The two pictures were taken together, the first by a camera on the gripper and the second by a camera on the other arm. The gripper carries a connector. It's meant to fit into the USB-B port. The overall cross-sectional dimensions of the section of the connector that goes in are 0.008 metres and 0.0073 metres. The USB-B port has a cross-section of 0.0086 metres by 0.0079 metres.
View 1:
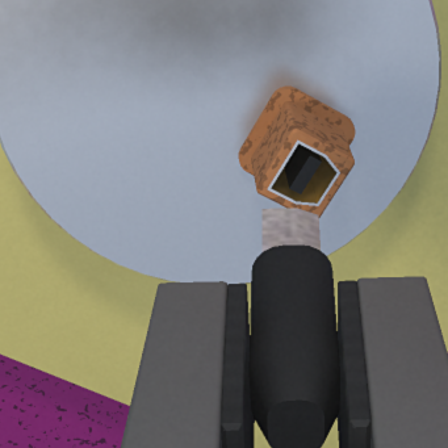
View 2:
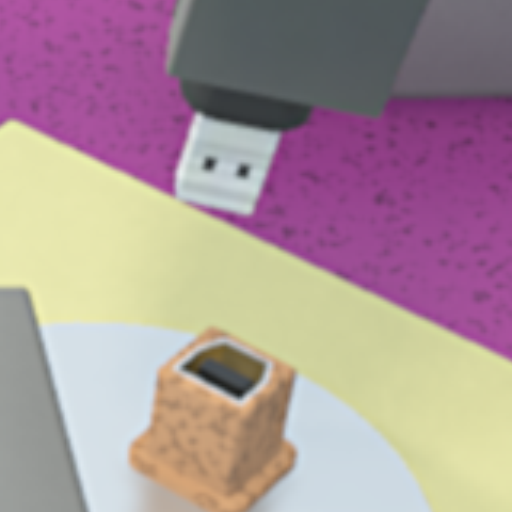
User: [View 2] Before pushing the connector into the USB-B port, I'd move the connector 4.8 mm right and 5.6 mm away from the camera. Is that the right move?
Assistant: No. Swing the connector's rear end 8 degrees left and 5 degrees away from the camera, pivoting on its leading end. Roll it 32 degrees clockwise, as seen from its rear end. Then make that move, and guide it straight in.
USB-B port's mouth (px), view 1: (306, 177)
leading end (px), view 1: (291, 232)
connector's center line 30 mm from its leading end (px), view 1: (295, 385)
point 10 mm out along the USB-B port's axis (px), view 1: (313, 204)
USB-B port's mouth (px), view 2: (227, 368)
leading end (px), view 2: (213, 185)
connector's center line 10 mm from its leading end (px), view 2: (238, 113)
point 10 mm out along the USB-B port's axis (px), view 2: (239, 301)
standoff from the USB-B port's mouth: 29.0 mm
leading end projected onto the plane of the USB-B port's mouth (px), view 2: (180, 392)
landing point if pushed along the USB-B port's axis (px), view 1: (271, 148)

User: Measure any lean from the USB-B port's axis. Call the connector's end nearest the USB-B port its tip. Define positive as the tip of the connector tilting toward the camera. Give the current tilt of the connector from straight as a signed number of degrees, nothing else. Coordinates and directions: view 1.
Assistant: 6

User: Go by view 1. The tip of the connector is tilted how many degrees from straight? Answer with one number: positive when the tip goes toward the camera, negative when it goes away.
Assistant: +6°
